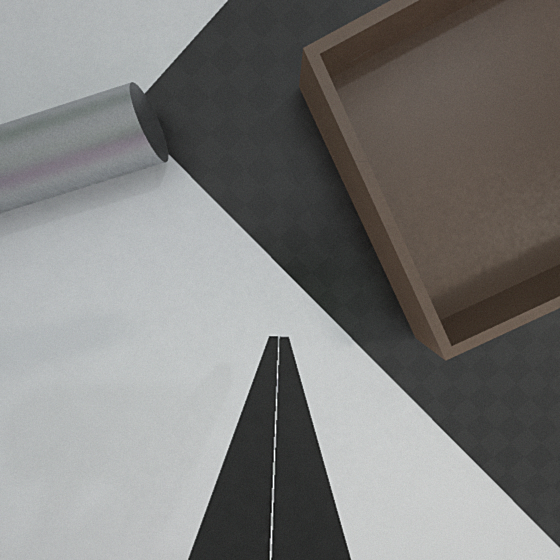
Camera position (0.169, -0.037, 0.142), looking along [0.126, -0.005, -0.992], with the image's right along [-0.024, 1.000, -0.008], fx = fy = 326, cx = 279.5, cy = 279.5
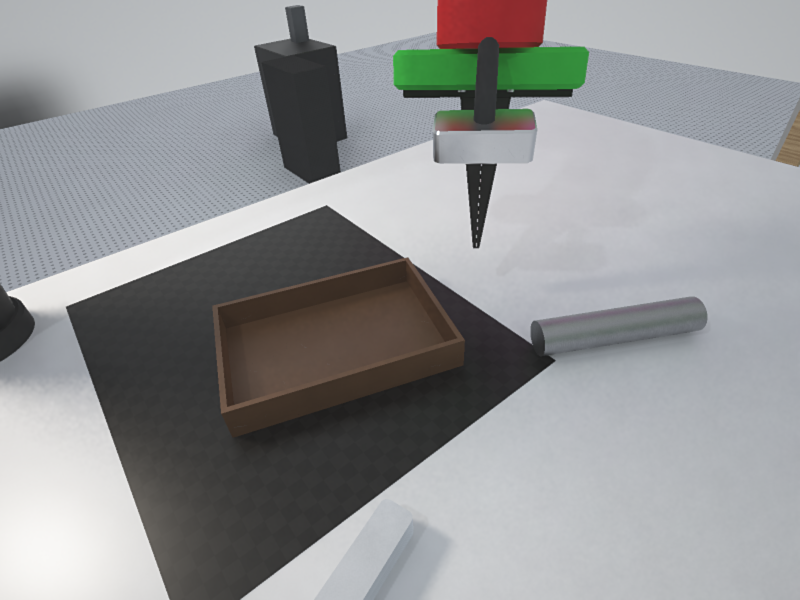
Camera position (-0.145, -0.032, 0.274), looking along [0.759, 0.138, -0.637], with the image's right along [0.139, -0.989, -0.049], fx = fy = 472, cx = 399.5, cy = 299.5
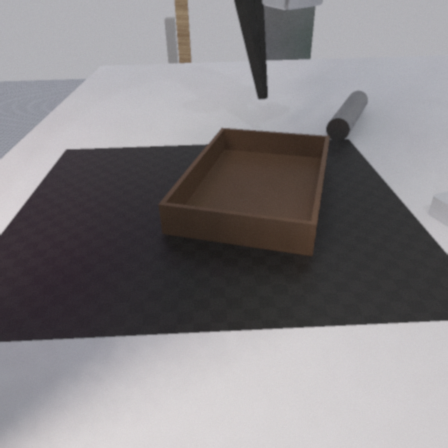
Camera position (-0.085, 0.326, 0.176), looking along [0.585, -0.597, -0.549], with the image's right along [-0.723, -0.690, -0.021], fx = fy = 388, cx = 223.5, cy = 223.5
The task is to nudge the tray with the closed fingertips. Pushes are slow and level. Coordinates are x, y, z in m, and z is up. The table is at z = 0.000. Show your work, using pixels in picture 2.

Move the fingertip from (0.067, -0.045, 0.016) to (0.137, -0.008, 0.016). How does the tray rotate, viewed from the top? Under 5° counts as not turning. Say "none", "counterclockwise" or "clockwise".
Center of mass: (334, 339)
Path: (481, 394) to (435, 322)
Looking along the push, its line passes 0.080 m right of the center of mass.
Pushing on the right turns it counterclockwise.
Answer: counterclockwise
